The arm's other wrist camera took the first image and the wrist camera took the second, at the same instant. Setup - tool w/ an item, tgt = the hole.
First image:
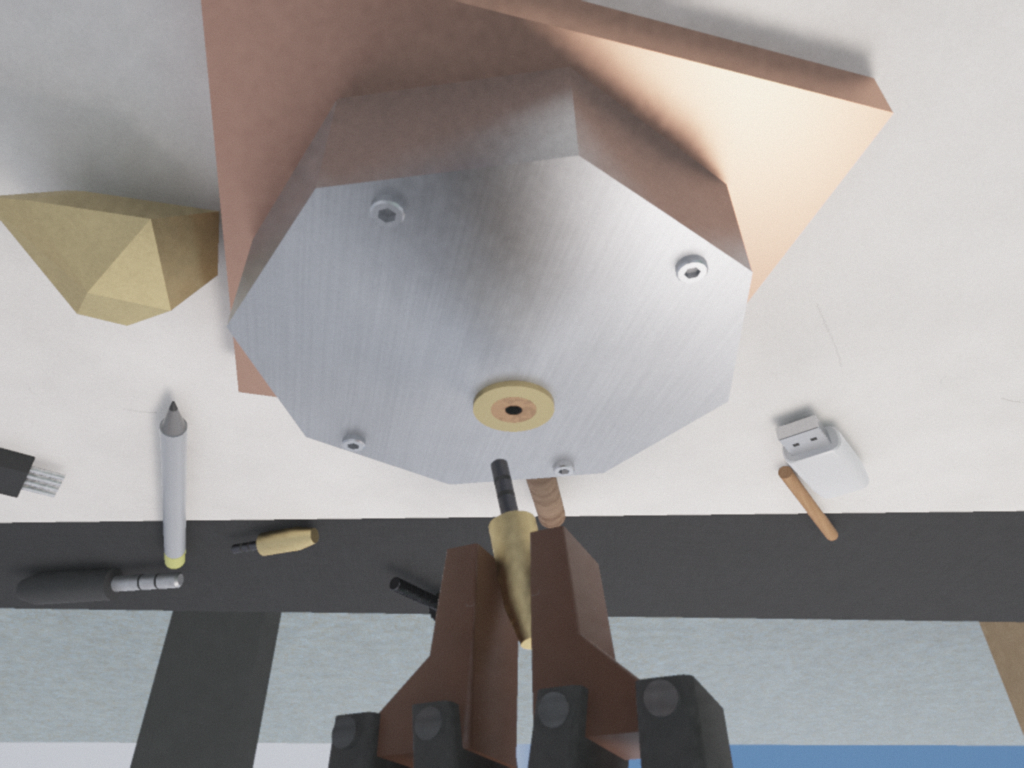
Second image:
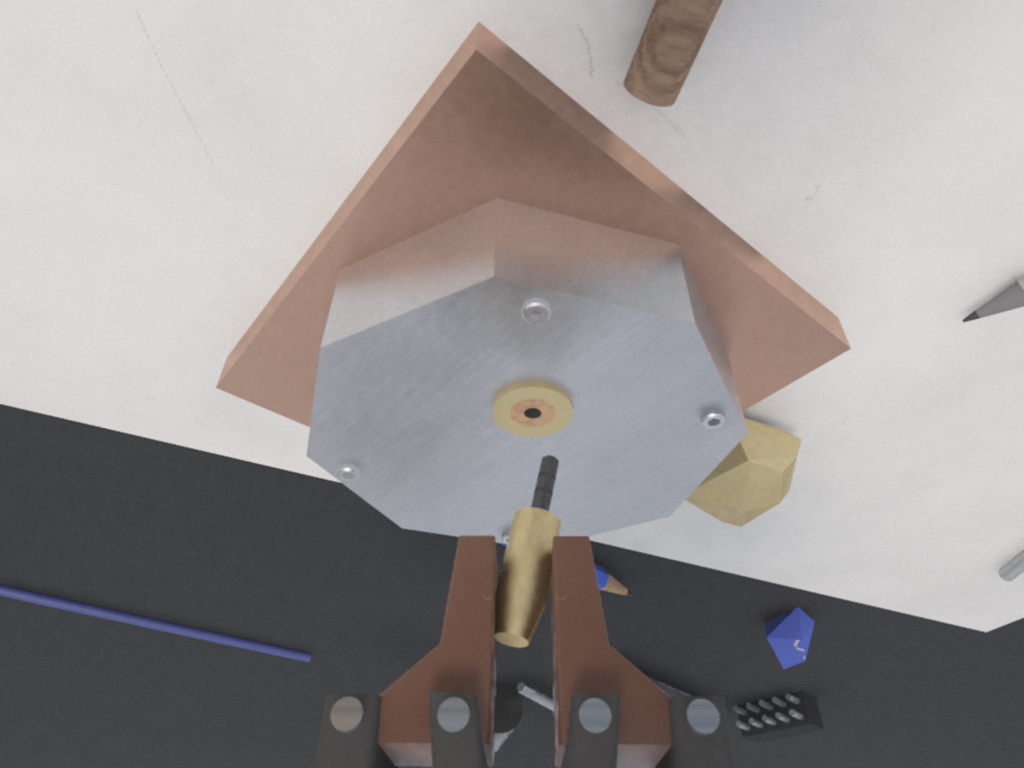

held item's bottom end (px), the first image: [498, 462]
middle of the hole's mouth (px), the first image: [513, 410]
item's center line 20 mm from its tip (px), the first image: [518, 552]
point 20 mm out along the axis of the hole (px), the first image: [514, 497]
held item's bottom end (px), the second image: [550, 458]
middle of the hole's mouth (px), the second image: [532, 413]
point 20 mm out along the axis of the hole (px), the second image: [533, 496]
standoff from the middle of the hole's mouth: 11 mm
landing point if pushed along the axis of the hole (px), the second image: [549, 413]
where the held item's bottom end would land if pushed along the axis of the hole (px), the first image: [498, 414]

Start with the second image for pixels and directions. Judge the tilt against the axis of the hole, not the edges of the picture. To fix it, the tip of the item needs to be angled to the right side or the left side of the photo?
It needs to be angled to the left side.

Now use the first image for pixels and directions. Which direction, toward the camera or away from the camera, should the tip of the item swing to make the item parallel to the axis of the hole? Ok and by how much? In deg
5° toward

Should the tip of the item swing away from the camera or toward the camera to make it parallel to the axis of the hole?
toward
